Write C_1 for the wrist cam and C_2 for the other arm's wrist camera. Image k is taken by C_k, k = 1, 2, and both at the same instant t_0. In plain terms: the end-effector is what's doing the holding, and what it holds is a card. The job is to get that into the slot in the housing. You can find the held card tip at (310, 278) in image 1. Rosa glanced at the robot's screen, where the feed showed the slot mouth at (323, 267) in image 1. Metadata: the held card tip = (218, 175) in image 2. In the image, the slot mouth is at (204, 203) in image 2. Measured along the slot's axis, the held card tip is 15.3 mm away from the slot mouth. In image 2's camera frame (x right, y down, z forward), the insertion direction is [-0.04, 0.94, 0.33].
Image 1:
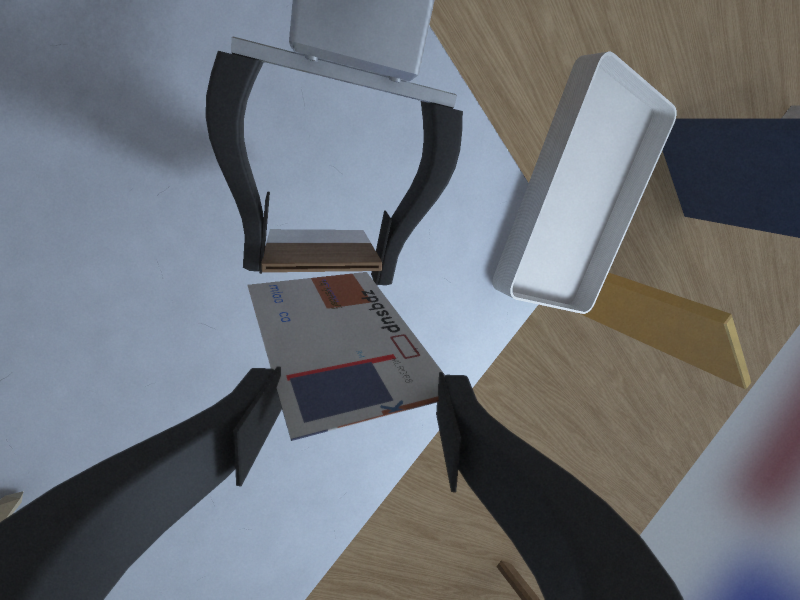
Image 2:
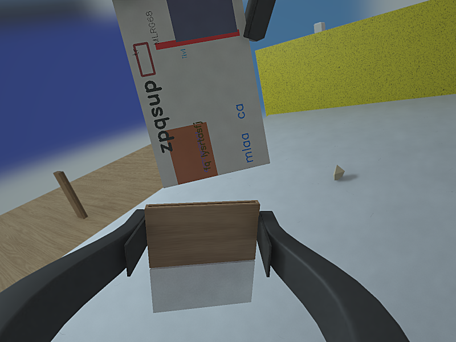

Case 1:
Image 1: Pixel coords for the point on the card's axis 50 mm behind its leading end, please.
(345, 344)
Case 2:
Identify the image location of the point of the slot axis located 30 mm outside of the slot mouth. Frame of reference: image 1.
(327, 290)
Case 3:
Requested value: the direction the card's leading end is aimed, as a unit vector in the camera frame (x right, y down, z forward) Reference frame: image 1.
[-0.41, -0.51, 0.75]
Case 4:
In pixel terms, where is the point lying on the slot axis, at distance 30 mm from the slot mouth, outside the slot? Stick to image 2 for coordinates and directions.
(204, 146)
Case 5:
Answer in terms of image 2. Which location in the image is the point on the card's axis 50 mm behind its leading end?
(194, 69)
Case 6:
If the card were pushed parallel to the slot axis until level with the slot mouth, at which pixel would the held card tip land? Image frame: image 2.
(217, 203)
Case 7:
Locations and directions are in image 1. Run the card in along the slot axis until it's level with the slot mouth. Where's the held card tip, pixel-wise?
(309, 267)
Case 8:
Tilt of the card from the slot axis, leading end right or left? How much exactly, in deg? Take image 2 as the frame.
right, 13°
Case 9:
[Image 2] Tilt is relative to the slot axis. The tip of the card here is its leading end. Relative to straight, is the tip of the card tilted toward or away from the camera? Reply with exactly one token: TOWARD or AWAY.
TOWARD
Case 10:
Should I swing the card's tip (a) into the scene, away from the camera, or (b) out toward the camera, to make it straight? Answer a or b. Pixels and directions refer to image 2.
a
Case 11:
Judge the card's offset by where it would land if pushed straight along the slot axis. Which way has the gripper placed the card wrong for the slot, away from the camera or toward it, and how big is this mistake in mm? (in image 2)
Away from the camera, 0.8 mm.
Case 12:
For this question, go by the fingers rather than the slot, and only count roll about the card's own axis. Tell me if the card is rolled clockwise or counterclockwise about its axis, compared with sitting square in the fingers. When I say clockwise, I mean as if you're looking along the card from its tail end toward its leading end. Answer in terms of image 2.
clockwise
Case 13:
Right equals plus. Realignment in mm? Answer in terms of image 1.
6.7 mm
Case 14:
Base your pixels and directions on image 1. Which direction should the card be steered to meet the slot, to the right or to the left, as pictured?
It should be steered to the right.
